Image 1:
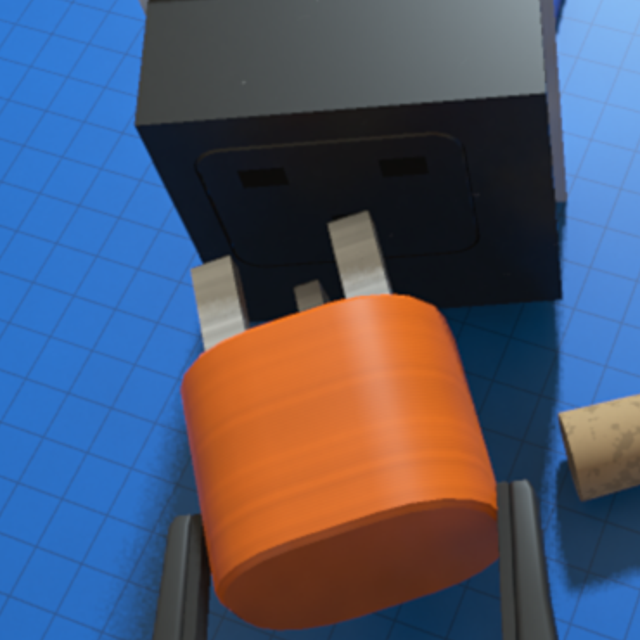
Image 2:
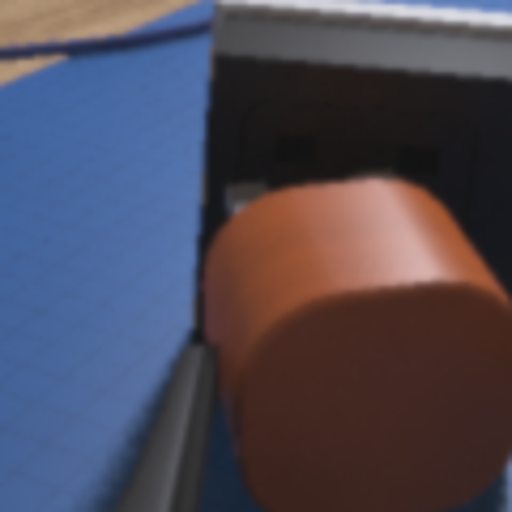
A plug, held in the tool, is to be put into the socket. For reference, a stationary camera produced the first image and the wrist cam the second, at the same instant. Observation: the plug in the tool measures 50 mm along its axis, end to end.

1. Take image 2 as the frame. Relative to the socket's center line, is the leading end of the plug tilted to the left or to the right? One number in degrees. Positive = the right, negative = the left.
-13

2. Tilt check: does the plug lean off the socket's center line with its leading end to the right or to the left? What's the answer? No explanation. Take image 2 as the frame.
left

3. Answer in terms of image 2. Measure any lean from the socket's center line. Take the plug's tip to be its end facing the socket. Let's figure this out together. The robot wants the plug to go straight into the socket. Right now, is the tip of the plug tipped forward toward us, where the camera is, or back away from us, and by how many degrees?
Forward toward us, 2 degrees.

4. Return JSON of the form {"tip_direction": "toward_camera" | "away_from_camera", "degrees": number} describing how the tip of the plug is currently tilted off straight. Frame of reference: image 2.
{"tip_direction": "toward_camera", "degrees": 2}

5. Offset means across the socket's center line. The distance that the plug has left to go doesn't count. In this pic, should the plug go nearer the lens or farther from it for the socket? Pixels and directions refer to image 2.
Nearer

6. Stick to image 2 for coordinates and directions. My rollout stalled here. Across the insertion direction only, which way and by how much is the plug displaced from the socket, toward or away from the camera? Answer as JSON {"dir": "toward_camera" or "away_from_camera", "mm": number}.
{"dir": "away_from_camera", "mm": 1.4}

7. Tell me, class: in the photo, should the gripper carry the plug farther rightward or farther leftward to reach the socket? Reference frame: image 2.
It should carry it farther rightward.

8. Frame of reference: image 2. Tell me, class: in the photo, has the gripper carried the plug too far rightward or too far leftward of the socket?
It has carried it too far leftward.

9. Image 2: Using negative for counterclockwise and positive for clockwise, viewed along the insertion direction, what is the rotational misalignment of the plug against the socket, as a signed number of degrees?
-5°
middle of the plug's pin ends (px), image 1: (299, 271)
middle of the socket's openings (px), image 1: (343, 204)
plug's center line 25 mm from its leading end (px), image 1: (331, 412)
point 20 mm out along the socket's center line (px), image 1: (341, 315)
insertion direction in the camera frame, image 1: [-0.04, -0.84, 0.54]
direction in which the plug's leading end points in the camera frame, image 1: [-0.26, -0.81, 0.53]
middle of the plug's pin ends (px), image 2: (309, 238)
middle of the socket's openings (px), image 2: (352, 203)
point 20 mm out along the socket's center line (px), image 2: (354, 255)
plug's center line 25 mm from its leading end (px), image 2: (344, 313)
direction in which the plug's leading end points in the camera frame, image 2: [-0.23, -0.28, 0.93]
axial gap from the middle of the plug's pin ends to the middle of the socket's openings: 10.6 mm
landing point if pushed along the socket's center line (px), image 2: (310, 211)
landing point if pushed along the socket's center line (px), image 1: (301, 214)
